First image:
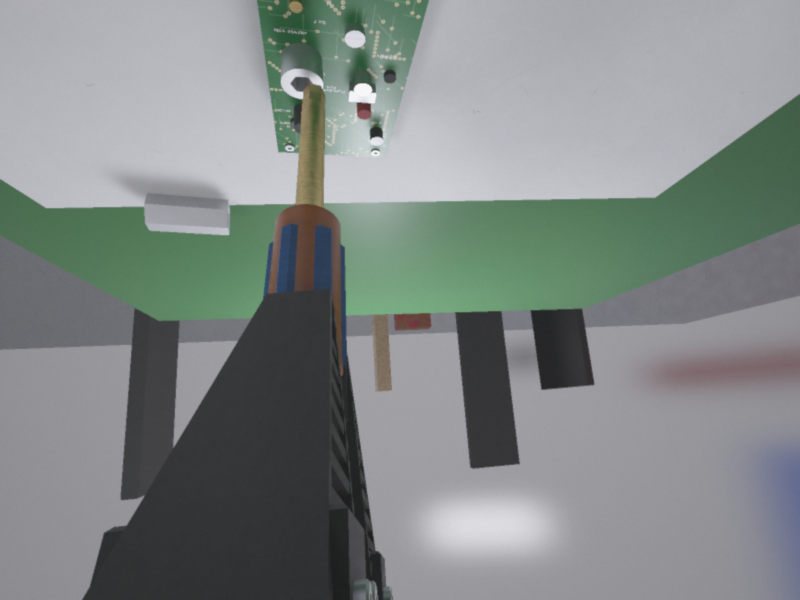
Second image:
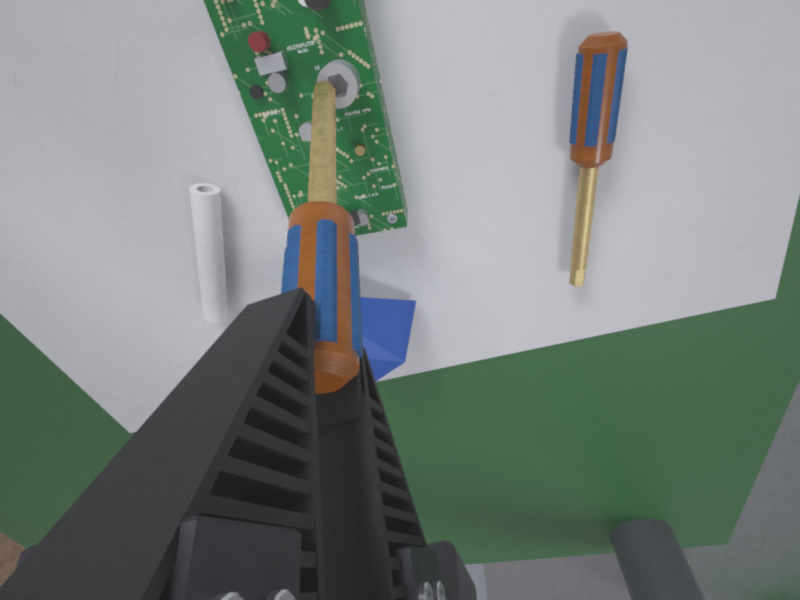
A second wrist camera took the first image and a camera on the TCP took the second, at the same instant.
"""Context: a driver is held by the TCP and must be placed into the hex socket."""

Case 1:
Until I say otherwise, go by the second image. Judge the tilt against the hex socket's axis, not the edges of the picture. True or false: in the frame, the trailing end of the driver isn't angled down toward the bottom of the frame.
False
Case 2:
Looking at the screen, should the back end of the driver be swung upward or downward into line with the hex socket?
upward
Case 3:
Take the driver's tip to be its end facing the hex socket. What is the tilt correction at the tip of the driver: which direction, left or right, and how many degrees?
Right, 6°
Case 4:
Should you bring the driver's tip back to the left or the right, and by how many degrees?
The right, 6°
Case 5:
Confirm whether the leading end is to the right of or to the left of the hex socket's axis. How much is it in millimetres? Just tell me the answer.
left, 4 mm
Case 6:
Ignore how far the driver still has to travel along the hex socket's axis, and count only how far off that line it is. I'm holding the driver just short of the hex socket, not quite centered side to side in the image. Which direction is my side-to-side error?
Leftward.
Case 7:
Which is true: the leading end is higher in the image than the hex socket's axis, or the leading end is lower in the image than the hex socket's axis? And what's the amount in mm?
lower, 1 mm
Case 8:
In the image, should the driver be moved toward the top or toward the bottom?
Top
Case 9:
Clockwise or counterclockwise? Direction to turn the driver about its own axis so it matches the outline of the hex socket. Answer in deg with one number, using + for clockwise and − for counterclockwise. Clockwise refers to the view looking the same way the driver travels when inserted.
-7
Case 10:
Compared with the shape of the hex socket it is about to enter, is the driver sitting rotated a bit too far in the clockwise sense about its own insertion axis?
Yes
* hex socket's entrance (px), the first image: (302,84)
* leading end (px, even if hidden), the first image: (314,92)
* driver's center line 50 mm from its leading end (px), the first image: (310,192)
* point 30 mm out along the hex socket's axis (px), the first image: (303,164)
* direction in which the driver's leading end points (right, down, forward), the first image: [-0.09, -0.83, 0.55]
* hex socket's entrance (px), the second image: (337,86)
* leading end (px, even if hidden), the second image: (324,90)
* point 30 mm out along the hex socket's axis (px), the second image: (321,105)
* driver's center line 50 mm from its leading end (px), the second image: (322,190)
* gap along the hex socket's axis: 3 mm
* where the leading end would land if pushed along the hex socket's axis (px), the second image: (325,88)
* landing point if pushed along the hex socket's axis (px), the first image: (314,85)
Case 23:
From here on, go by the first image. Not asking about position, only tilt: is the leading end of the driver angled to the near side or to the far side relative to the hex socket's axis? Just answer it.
far side
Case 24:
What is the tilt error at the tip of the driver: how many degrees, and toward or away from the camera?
21° away from the camera
